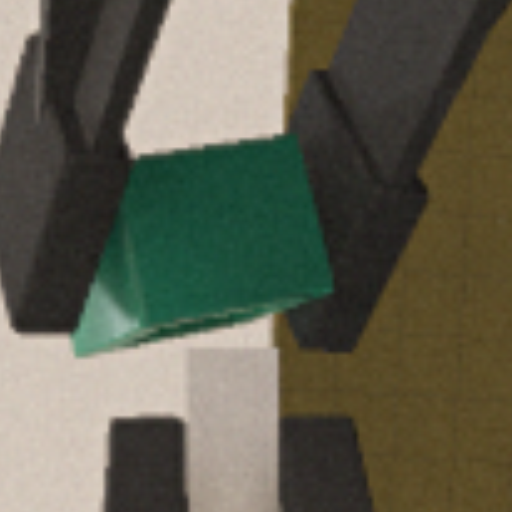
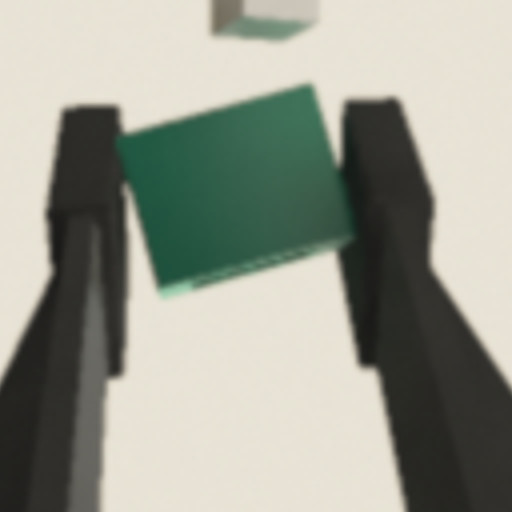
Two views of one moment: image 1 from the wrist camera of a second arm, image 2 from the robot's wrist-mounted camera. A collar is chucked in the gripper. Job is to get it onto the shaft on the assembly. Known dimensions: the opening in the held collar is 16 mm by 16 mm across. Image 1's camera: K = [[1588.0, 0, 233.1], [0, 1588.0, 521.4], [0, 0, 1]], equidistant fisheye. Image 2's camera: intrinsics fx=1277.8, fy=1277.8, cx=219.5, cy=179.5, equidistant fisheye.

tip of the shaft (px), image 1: (230, 355)
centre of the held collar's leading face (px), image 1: (201, 325)
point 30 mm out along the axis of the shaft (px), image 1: (227, 78)
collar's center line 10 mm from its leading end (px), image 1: (181, 243)
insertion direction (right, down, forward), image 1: [0.01, 1.00, -0.05]
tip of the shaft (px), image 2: (264, 29)
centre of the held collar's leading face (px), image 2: (213, 126)
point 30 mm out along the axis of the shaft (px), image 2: (274, 301)
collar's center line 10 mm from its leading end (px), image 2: (234, 202)
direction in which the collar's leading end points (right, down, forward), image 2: [-0.27, -0.95, 0.13]
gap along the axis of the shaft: 6.9 mm
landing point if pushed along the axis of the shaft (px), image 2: (211, 72)
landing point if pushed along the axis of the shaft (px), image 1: (201, 384)

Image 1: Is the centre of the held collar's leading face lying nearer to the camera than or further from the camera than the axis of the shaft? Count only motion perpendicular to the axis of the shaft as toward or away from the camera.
further

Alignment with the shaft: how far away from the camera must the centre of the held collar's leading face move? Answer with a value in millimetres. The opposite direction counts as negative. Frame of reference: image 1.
-21.5

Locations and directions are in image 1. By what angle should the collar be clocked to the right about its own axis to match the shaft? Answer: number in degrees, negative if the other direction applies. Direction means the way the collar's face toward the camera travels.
-22

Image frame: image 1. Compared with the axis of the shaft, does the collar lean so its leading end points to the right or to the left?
right

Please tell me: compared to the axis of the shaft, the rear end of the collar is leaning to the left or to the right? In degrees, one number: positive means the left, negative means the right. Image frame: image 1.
13

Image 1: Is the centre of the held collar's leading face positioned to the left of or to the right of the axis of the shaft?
left

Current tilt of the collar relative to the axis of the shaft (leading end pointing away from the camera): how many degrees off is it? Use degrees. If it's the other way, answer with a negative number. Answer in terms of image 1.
6

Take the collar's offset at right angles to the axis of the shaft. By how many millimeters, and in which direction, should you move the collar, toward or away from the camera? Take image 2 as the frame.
20.7 mm toward the camera

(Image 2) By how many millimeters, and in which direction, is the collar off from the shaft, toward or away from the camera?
20.7 mm away from the camera
